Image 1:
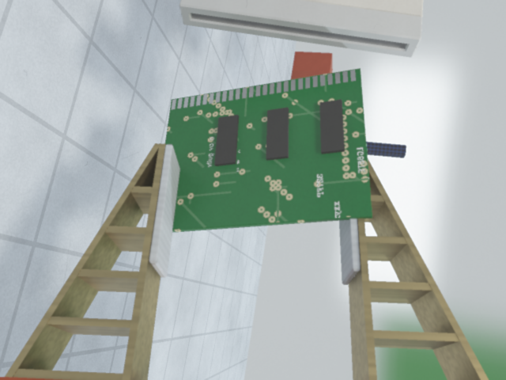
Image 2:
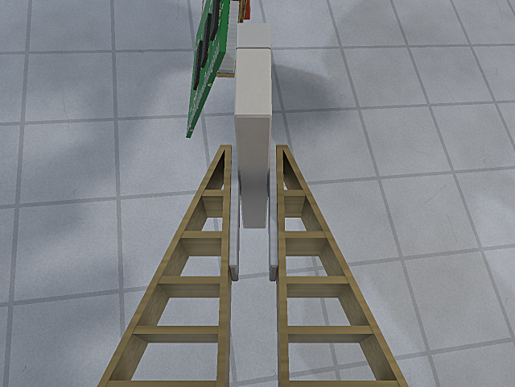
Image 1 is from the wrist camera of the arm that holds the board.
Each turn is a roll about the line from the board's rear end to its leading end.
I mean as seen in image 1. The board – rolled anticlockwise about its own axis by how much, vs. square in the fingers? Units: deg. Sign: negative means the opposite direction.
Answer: 17
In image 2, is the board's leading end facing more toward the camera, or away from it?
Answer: Toward
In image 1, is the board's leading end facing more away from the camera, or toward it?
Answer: Away
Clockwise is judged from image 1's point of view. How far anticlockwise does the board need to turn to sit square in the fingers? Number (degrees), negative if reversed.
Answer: -17
